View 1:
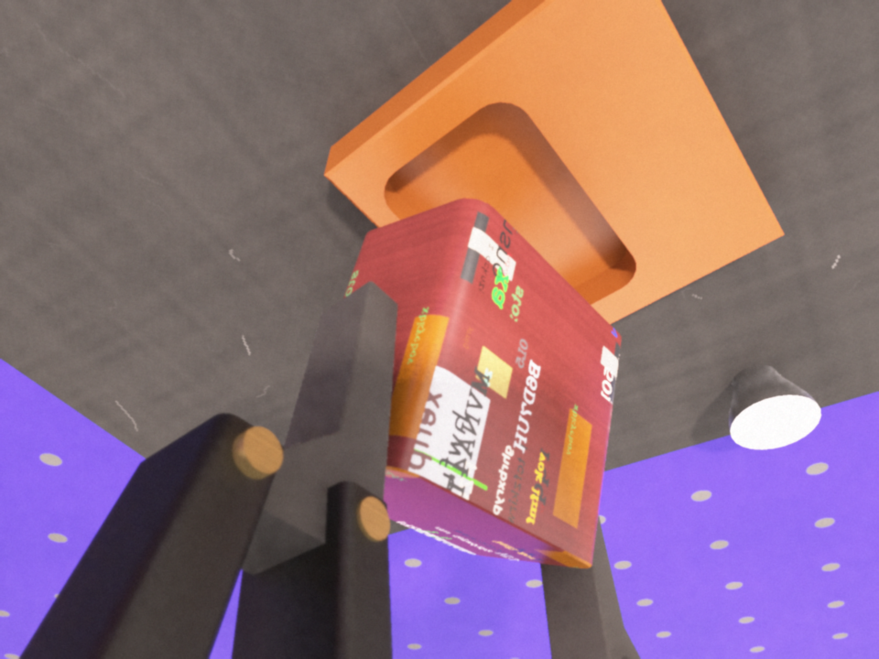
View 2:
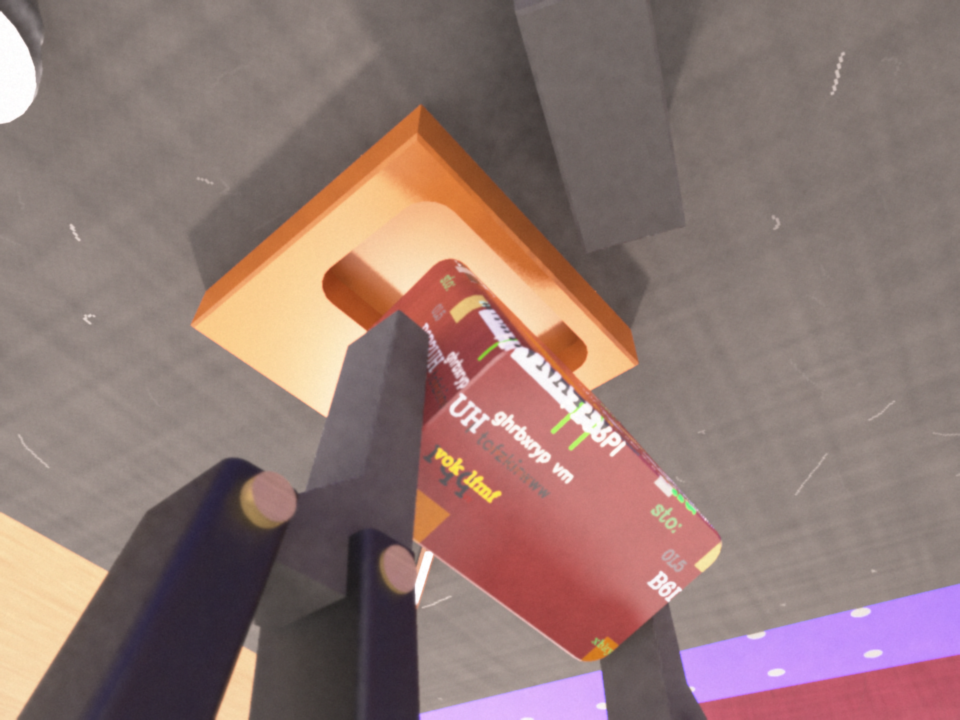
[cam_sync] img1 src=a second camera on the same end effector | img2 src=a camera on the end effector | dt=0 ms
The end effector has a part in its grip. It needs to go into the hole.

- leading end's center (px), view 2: (484, 390)
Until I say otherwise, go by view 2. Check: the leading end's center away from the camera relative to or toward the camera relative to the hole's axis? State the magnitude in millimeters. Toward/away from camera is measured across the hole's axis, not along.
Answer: 0.5 mm away
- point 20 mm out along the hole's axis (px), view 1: (524, 294)
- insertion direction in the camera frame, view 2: [0.00, -0.68, 0.73]
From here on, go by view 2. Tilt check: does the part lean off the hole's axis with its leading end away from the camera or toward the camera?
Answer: away
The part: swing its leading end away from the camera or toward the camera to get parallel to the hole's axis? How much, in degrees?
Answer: 21 degrees toward
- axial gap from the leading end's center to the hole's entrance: 19.7 mm
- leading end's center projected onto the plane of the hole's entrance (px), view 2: (484, 324)
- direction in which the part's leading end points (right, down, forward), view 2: [-0.23, -0.37, 0.90]
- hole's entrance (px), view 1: (516, 234)
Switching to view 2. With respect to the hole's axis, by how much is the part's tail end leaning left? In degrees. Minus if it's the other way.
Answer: -13
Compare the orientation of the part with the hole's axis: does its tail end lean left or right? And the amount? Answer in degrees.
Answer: 13 degrees right
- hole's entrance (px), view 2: (460, 322)
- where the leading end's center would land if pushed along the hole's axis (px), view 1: (492, 231)
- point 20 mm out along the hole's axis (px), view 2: (458, 388)
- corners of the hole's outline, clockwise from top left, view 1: (370, 190), (508, 87), (646, 274), (521, 341)
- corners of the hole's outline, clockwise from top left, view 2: (308, 284), (430, 188), (599, 357), (483, 423)
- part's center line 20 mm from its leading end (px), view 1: (477, 383)
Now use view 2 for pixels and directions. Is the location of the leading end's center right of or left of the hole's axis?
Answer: right
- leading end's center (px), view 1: (498, 290)
